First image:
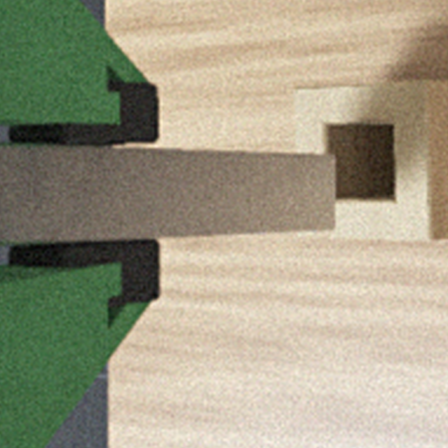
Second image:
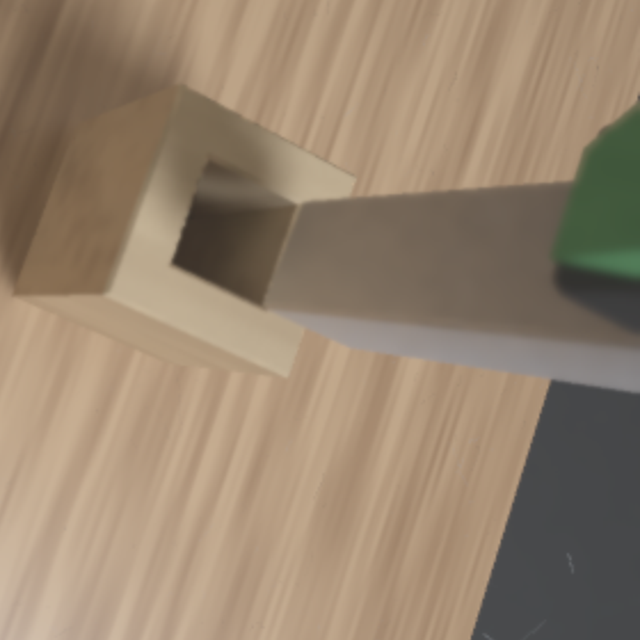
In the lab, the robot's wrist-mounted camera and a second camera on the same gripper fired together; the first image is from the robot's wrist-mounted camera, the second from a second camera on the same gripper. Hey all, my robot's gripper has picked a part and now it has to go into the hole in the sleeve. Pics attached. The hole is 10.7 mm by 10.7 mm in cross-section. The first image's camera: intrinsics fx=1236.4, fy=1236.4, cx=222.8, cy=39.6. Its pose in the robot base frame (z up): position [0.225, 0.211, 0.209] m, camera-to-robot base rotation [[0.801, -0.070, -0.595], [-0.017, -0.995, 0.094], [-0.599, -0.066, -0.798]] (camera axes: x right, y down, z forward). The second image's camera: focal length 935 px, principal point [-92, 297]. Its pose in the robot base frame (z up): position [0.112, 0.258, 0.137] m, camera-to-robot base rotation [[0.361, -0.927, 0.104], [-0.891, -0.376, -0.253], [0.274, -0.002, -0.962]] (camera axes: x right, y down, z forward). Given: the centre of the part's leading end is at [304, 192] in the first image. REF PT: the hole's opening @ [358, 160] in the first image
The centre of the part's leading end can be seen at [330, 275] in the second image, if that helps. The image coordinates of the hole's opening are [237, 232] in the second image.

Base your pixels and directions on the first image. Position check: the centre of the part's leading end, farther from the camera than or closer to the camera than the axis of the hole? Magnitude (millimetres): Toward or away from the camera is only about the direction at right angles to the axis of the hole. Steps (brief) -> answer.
The first image: leading end at [304, 192], hole at [358, 160]
The second image: leading end at [330, 275], hole at [237, 232]
Let g be the gap along the axis, d the offset away from the first image's camera, and s the offset downward in the first image
s ≈ 3.9 mm
In the first image it looks 7.3 mm out along the axis: 0.51 g + 0.86 d - 0.02 s = 7.3
In the second image it looks 7.1 mm out along the axis: 0.58 g - 0.37 d + 0.73 s = 7.1
Solving: g = 9.3 mm, d = 3.1 mm
=> farther, 3.1 mm
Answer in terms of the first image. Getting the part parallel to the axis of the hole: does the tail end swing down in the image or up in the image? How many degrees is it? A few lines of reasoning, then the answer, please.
Leading end at [304, 192]
30 mm back along its center line: [146, 192]
If it were straight, that would be at [159, 200]
The difference has a component of 8.3 px up in the image
At about 8.87 px/mm, that's 8.3 / 8.87 = 0.9 mm
Its tail end leans asin(0.9 / 30) = 2° that way, so its leading end points down in the image
=> down, 2 degrees
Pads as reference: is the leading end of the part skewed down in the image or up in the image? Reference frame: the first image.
down
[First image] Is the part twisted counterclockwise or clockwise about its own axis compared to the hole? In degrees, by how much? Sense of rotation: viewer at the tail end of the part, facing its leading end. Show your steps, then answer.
Across its leading end, its midline runs from [304, 154] to [304, 230]
Matched to the hole, that would run from [304, 154] to [304, 230]
So it's rolled about 0°
=> 0 degrees
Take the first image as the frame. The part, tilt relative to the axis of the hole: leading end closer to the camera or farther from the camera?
closer
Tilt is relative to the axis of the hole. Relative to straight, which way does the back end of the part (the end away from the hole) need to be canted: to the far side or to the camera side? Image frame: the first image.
Camera side
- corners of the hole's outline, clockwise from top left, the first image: [325, 123], [392, 120], [394, 200], [326, 199]
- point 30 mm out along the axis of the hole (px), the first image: [229, 164]
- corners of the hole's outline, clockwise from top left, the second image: [210, 157], [300, 203], [264, 306], [172, 263]
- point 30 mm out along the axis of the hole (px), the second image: [527, 201]
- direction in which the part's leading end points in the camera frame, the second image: [-0.22, -0.05, 0.97]
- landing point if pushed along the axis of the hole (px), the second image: [261, 277]
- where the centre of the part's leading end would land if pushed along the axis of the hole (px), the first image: [341, 189]
